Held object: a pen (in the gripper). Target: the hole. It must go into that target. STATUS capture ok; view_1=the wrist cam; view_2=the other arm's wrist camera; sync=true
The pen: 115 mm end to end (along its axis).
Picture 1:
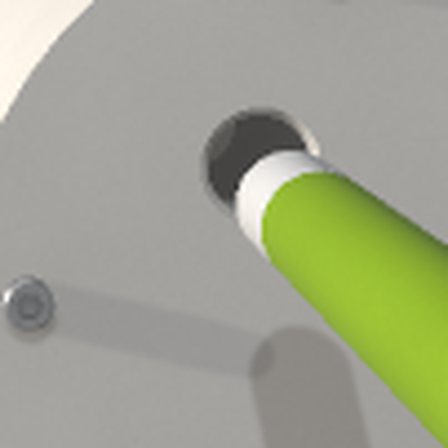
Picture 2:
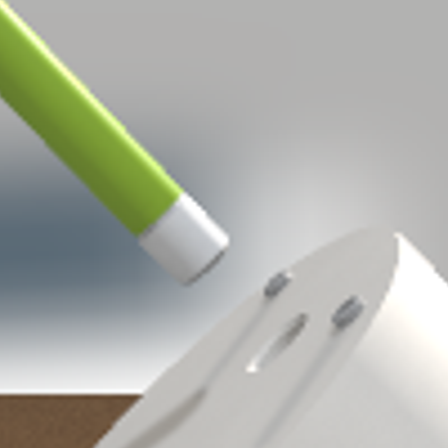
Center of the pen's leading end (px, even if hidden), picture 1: (289, 203)
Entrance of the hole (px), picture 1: (261, 167)
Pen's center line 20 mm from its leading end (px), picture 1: (347, 252)
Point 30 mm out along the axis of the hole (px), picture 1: (355, 226)
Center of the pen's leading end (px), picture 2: (208, 266)
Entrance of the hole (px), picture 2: (277, 343)
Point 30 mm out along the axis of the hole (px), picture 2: (145, 210)
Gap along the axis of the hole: 16 mm
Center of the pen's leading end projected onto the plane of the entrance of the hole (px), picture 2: (279, 337)
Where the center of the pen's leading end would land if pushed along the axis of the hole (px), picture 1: (244, 173)
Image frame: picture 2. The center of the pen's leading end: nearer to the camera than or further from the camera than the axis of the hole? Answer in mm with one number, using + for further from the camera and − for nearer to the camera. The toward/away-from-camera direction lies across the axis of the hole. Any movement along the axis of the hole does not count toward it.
2
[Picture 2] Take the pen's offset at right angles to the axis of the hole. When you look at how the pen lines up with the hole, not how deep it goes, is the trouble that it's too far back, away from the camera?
Yes
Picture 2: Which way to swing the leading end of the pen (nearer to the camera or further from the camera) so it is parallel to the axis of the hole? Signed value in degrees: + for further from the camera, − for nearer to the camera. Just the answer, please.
3
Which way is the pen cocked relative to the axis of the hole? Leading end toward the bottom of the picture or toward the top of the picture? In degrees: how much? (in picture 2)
2 deg down
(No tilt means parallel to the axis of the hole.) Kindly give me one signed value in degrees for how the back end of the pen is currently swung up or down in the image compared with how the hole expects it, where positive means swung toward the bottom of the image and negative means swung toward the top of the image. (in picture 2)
-2°
